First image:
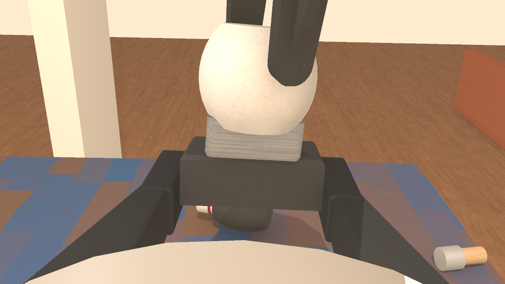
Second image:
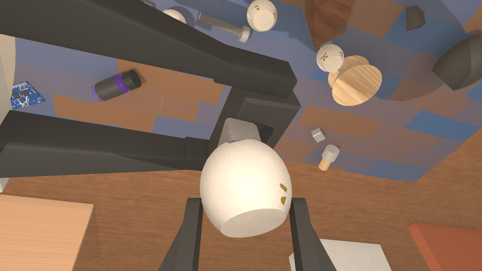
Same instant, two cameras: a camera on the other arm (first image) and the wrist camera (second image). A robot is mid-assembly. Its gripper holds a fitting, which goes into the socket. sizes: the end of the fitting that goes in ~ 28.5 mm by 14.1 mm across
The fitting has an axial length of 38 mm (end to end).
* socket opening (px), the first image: (260, 148)
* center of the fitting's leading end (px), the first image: (250, 152)
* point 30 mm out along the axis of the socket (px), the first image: (265, 55)
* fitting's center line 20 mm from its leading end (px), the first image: (257, 87)
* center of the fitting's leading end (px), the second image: (234, 140)
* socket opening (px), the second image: (250, 144)
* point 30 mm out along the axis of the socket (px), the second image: (269, 203)
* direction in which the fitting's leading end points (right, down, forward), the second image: [-0.19, -0.76, 0.62]
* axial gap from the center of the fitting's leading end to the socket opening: 1.0 mm
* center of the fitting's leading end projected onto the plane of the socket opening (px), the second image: (234, 138)
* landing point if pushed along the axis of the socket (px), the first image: (250, 155)
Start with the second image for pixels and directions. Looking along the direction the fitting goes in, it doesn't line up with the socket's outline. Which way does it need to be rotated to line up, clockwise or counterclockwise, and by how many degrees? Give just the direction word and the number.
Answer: clockwise 8
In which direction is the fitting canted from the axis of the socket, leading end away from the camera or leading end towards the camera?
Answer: towards
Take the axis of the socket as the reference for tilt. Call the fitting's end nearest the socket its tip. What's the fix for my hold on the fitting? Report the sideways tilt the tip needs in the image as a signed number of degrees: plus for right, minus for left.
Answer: -3°
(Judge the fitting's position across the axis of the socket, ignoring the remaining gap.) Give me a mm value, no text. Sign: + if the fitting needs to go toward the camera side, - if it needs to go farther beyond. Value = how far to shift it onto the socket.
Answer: -7.5
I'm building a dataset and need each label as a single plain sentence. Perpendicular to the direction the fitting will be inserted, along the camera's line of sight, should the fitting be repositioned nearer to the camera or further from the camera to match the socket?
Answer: It should be repositioned further from the camera.
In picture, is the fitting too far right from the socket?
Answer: No
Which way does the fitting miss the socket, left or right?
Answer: left
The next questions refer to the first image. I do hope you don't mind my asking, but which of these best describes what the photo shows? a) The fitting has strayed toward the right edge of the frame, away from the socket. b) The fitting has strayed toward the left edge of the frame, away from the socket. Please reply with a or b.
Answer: b
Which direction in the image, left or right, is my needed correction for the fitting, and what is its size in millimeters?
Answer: Right, 3.1 mm
